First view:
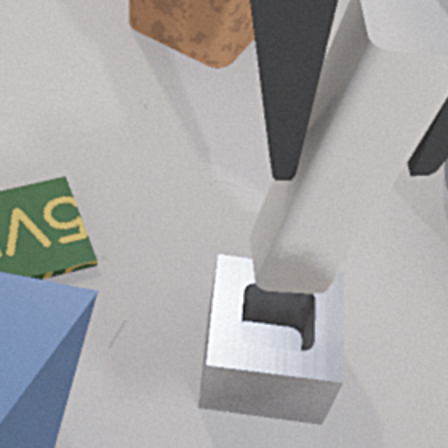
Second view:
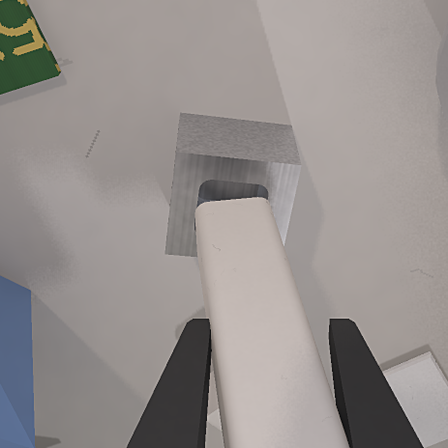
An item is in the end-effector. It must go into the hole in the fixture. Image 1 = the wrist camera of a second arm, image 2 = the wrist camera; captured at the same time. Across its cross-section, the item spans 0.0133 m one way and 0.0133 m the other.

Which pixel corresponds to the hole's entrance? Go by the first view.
(278, 316)

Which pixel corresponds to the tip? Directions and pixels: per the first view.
(289, 259)

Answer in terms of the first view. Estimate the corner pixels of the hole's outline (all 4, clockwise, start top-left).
(243, 280), (316, 290), (314, 353), (238, 343)

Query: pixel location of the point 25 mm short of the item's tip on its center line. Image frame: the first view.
(338, 164)

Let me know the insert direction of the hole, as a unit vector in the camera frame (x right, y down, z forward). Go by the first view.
[-0.05, 0.53, 0.85]

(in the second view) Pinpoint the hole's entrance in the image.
(231, 211)

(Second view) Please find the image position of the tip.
(233, 230)

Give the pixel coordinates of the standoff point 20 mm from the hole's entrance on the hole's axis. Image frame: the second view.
(234, 276)

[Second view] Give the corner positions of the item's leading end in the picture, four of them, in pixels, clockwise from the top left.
(194, 202), (270, 195), (269, 255), (197, 263)

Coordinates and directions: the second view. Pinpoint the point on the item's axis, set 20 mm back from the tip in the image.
(251, 309)

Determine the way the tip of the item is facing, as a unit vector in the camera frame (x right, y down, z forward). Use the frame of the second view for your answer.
[-0.17, -0.50, 0.85]

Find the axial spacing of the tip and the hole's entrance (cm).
1.20

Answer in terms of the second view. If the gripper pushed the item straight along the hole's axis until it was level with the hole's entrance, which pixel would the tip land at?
(231, 194)

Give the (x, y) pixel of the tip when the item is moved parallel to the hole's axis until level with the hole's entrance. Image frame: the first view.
(277, 298)

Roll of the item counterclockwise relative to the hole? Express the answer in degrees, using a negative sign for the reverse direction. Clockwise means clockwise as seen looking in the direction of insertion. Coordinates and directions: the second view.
+9

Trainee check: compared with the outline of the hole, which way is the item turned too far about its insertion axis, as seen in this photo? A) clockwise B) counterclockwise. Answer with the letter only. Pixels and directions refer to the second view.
B

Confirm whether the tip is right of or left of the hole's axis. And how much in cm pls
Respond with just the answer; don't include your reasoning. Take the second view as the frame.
0.03 cm right

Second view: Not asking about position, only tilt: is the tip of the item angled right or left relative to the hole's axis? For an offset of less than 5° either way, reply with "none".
left

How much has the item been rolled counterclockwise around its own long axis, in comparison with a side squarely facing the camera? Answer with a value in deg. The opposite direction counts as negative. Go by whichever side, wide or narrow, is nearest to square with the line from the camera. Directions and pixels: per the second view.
-9

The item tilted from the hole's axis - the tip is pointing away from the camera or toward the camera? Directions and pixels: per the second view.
toward

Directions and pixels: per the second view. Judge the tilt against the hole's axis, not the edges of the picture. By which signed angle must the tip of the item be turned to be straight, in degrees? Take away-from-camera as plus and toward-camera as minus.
+2°

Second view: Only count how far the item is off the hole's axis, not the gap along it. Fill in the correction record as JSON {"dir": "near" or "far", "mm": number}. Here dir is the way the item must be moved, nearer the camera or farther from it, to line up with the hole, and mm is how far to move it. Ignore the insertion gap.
{"dir": "far", "mm": 3.9}
